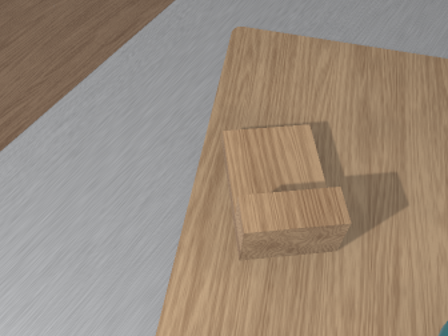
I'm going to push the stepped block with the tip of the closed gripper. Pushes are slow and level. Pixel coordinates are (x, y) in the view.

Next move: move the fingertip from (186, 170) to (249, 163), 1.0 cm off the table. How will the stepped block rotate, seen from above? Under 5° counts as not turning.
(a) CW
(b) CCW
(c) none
a
